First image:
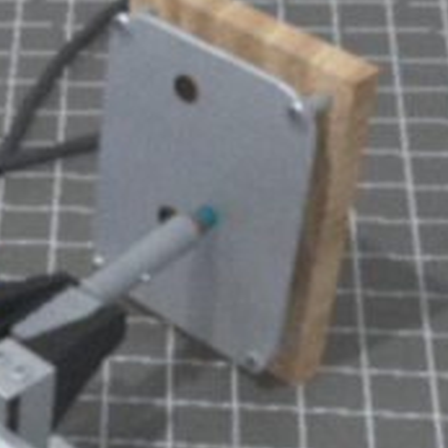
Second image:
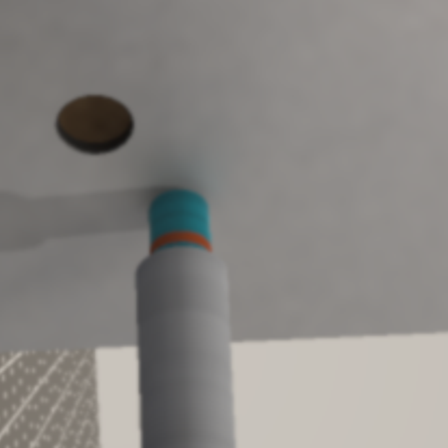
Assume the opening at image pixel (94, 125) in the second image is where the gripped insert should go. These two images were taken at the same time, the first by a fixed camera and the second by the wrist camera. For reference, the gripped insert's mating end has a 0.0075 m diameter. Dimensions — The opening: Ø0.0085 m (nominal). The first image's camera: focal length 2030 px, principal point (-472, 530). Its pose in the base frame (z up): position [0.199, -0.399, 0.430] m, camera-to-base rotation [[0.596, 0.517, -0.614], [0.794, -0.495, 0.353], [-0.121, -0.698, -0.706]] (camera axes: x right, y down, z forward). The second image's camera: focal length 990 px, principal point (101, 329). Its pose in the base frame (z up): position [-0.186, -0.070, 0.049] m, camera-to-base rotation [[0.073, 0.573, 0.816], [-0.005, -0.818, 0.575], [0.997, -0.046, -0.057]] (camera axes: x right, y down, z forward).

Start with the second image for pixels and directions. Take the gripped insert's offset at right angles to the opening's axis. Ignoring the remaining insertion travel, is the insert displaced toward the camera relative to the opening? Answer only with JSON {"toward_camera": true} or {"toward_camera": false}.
{"toward_camera": false}
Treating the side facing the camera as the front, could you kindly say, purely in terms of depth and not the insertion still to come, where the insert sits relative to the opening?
Behind it
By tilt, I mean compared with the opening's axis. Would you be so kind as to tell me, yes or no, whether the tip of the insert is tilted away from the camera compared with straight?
No
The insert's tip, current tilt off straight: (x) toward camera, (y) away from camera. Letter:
x
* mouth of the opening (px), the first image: (169, 219)
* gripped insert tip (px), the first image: (207, 215)
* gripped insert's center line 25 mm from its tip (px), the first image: (150, 255)
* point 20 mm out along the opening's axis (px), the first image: (121, 248)
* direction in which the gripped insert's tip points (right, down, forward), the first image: [0.77, -0.52, 0.36]
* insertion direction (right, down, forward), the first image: [0.82, -0.48, 0.33]
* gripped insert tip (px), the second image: (178, 208)
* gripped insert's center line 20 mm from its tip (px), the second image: (183, 343)
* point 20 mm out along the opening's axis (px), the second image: (94, 257)
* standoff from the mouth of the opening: 0.4 mm
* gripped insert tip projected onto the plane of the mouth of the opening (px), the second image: (178, 206)
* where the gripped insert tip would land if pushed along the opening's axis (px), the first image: (208, 214)
